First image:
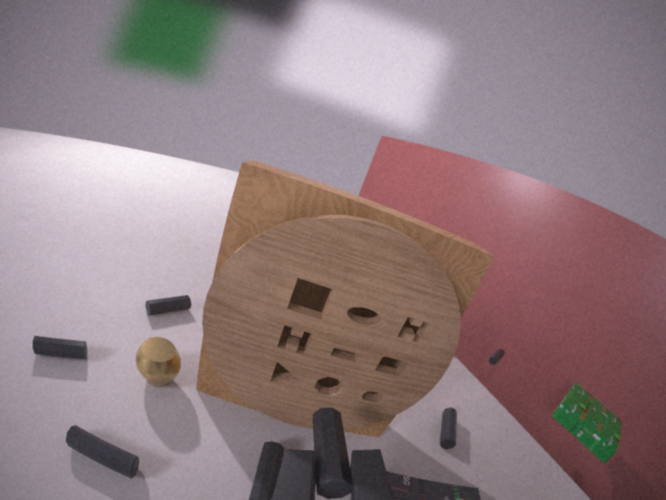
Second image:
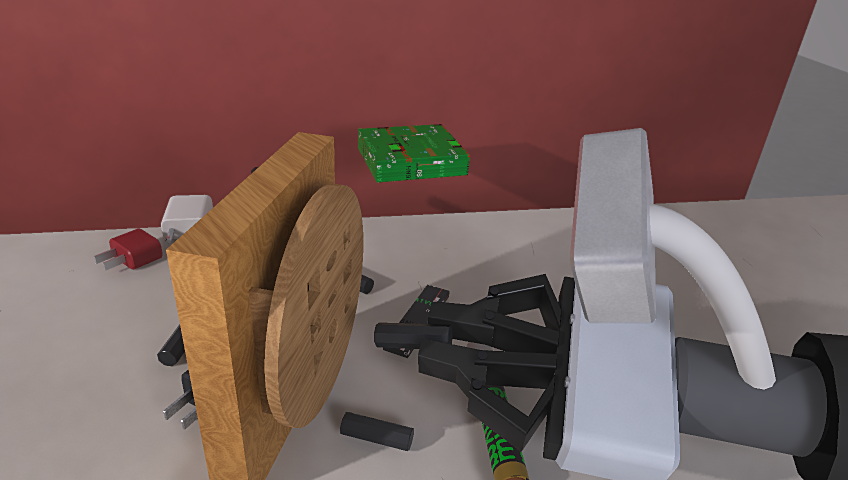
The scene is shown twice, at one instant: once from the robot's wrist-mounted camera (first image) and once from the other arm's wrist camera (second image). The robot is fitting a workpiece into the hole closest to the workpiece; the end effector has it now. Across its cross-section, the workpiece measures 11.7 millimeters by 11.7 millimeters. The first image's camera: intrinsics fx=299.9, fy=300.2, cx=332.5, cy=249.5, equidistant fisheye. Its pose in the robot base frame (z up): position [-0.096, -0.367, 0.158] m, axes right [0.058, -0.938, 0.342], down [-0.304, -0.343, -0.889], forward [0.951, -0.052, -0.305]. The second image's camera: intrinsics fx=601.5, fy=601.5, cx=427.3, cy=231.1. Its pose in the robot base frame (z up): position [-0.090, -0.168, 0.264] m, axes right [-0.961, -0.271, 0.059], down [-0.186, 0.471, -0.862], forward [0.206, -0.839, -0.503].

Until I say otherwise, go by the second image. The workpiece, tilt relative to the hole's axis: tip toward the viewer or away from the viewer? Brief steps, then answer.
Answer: If it were straight, the workpiece would be seen about 79° from end-on
It's seen about 73° from end-on
Its back end leans 79 - 73 = 6° toward the viewer, so its tip points away from the viewer
Answer: away
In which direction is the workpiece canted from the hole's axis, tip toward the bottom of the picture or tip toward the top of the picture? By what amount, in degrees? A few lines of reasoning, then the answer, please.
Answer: Tip at (377, 334)
30 mm back along its center line: (434, 336)
If it were straight, that would be at (434, 345)
The difference has a component of 8.4 px toward the top of the picture
At about 2.02 px/mm, that's 8.4 / 2.02 = 4.2 mm
Its back end leans asin(4.2 / 30) = 8° that way, so its tip points toward the bottom of the picture
Answer: down, 8 deg
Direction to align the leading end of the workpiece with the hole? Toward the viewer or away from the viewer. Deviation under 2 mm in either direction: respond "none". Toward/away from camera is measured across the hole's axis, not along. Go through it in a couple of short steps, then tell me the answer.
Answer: The second image: tip at (377, 334), hole at (333, 331)
The first image: tip at (326, 417), hole at (328, 387)
Let g be the gap along the axis, d the offset away from the second image's camera, and s the offset downward in the second image
s ≈ -2.3 mm
In the second image it looks 22.1 mm out along the axis: 0.96 g + 0.27 d = 22.1
In the first image it looks -0.7 mm across the axis (right is positive): 0.49 d - 0.87 s = -0.7
Solving: g = 24.6 mm, d = -5.5 mm
Answer: away
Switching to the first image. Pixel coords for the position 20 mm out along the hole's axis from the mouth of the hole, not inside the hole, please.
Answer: (328, 417)
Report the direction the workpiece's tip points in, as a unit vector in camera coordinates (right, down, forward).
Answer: [-0.08, -0.18, 0.98]
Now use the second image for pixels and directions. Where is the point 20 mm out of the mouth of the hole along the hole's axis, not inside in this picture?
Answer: (370, 338)
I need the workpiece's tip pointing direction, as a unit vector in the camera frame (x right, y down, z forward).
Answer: [-0.98, 0.00, 0.21]
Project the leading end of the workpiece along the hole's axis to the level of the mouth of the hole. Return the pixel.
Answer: (331, 326)
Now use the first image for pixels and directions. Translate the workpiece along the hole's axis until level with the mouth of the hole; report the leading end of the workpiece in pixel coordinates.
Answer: (327, 378)
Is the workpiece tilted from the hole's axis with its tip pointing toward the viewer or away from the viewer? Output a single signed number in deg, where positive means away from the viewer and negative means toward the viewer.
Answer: 9
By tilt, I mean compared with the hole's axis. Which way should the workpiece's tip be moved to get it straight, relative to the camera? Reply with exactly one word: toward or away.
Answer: toward
